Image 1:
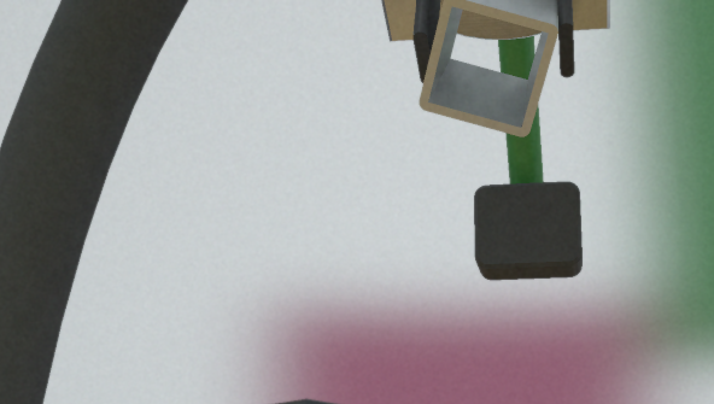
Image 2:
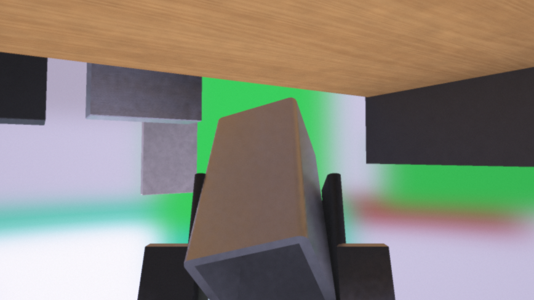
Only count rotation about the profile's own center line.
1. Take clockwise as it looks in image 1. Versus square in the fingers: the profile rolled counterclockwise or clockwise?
Clockwise
